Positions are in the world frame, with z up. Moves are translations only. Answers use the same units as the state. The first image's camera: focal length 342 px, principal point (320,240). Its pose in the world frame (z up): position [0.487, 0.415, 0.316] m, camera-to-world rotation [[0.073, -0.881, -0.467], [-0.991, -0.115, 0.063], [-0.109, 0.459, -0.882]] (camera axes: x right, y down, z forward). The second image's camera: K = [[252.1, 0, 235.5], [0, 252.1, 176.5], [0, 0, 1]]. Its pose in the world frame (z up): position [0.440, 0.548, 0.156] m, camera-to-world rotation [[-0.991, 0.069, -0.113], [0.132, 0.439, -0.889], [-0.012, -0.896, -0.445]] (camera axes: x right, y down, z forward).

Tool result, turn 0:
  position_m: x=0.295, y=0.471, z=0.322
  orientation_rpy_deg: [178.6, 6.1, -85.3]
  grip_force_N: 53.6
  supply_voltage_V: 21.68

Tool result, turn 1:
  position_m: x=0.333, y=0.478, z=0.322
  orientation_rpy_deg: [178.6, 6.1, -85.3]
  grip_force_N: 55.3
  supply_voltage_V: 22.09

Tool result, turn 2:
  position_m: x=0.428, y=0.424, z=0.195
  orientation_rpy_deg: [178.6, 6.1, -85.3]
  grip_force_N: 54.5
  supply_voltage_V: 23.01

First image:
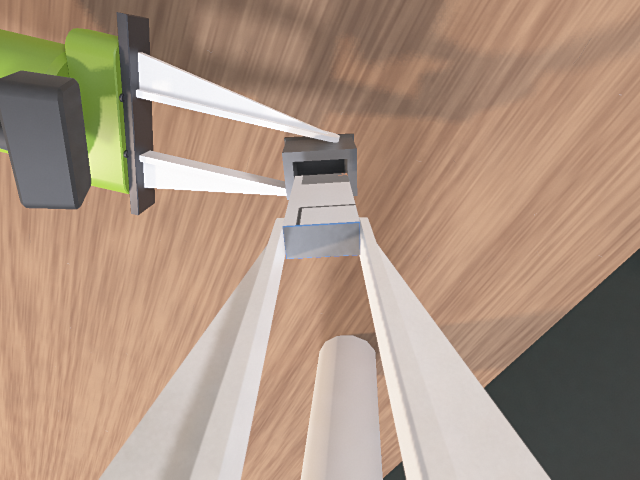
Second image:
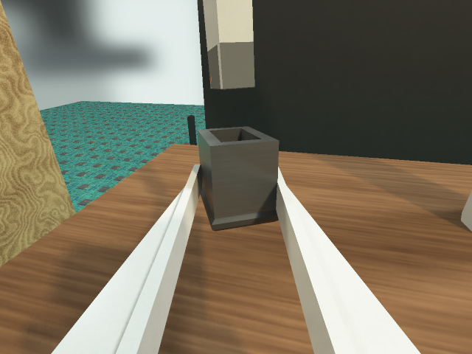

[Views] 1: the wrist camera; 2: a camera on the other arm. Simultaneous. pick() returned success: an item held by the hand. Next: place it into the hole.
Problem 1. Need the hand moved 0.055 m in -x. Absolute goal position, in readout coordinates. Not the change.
x=0.373, y=0.424, z=0.195
